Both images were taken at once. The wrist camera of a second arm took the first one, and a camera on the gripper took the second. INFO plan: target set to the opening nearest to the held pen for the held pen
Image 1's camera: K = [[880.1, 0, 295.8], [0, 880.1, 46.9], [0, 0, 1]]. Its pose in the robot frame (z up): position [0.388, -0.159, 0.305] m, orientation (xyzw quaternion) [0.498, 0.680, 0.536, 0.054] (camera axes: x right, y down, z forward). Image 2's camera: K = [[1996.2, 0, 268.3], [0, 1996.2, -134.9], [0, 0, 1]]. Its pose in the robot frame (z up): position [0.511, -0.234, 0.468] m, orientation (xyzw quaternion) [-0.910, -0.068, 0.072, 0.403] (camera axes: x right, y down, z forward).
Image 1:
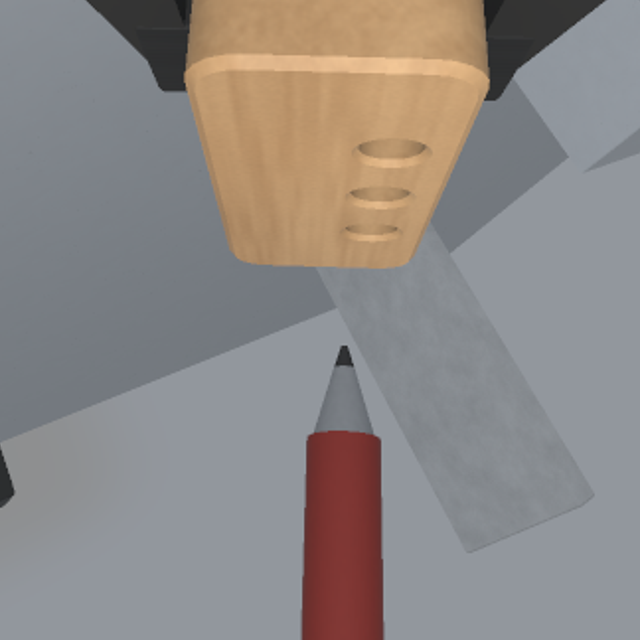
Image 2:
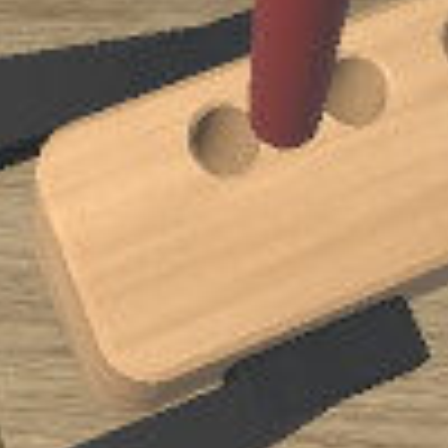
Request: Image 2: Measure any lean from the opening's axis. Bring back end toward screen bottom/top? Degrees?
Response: Toward screen top, 3.1°

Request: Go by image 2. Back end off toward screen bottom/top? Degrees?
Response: Toward screen bottom, 3.1°

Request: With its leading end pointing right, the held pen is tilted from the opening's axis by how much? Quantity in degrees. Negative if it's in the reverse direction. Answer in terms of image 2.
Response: 6.4

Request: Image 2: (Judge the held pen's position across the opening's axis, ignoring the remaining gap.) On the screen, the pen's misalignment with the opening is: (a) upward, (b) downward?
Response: (b) downward

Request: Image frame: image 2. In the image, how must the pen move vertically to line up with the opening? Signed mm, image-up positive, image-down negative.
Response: +4.9 mm
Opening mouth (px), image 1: [391, 153]
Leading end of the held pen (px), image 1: [344, 346]
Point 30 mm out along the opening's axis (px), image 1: [396, 400]
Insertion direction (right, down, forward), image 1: [0.03, -0.88, 0.47]
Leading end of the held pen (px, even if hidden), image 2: [282, 130]
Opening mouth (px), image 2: [228, 137]
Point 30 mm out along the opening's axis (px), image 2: [258, 74]
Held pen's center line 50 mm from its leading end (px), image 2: [297, 27]
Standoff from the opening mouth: 24.0 mm
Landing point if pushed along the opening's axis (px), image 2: [256, 176]
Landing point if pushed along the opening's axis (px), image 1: [345, 156]
